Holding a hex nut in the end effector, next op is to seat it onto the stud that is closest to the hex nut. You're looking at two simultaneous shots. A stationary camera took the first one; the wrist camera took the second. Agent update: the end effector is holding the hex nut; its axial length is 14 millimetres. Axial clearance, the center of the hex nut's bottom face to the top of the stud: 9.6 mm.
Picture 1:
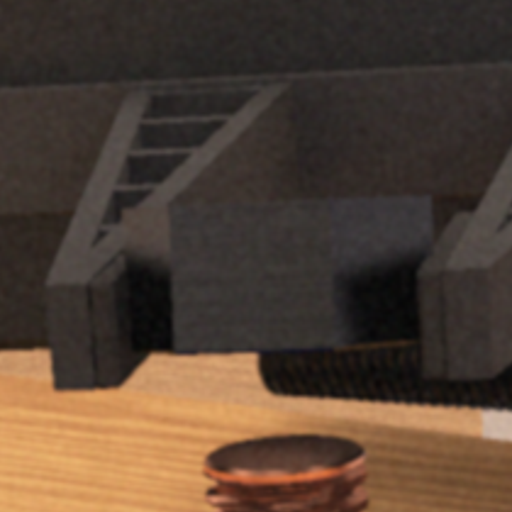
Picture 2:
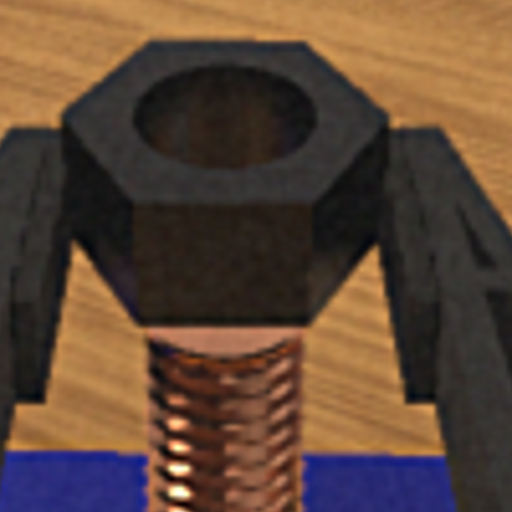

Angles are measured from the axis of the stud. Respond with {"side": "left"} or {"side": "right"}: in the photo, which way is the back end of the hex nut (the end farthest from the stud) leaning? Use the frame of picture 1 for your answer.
{"side": "right"}
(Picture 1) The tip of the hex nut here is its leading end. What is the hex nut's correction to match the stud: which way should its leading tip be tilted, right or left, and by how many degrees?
Right, 2 degrees
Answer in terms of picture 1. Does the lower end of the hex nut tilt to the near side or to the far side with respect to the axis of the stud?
near side
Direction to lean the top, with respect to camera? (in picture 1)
Toward the camera.
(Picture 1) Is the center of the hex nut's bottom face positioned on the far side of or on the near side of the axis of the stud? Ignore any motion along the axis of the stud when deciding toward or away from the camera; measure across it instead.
far side
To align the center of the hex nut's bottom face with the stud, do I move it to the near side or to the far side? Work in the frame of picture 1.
near side
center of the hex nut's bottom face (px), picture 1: [280, 347]
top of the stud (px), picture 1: [283, 452]
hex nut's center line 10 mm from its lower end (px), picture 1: [276, 240]
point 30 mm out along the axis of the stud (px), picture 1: [262, 135]
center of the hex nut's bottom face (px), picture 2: [225, 235]
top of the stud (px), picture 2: [224, 313]
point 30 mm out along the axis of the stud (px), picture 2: [224, 23]
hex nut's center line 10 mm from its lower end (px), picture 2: [225, 147]
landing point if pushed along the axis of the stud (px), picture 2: [225, 326]
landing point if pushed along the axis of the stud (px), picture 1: [287, 446]
